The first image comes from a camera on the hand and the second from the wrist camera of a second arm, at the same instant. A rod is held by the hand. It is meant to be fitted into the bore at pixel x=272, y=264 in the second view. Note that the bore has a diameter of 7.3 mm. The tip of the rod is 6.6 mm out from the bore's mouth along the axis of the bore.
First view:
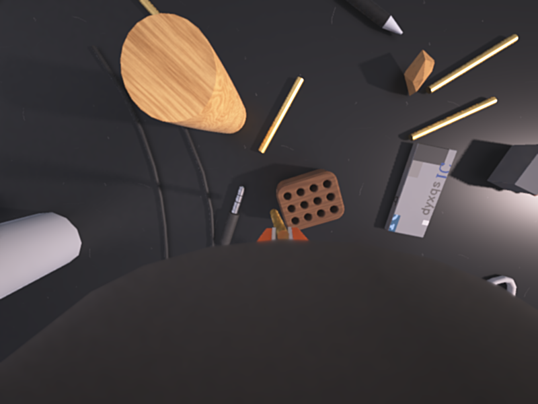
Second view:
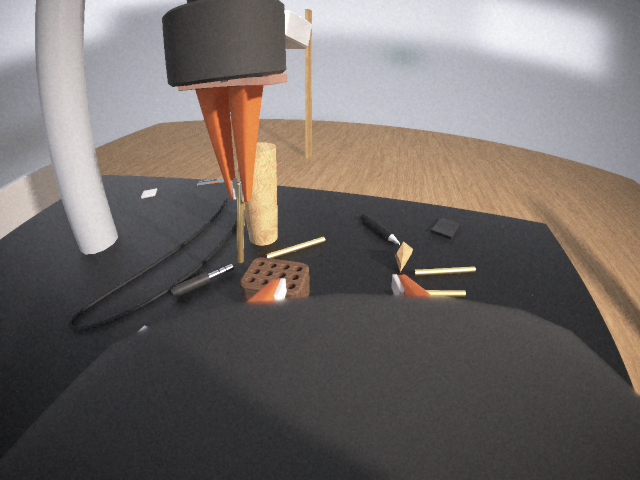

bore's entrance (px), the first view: [300, 192]
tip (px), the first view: [273, 212]
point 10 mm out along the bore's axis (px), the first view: [301, 194]
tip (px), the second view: [240, 260]
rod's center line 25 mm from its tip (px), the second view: [240, 236]
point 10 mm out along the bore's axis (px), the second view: [271, 255]
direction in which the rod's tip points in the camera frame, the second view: [-0.14, 0.86, 0.48]
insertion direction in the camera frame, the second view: [0.00, 0.85, 0.53]
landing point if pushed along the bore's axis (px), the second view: [241, 266]
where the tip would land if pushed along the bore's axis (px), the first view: [274, 210]
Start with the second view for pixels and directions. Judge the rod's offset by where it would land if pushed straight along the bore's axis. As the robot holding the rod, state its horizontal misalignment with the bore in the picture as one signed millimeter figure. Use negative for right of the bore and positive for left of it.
+28.9 mm
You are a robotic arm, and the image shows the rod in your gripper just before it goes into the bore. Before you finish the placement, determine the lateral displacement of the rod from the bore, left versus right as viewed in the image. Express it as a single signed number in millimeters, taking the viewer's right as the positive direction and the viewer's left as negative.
-28.9 mm
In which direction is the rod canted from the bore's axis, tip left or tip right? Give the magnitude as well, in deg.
8° left
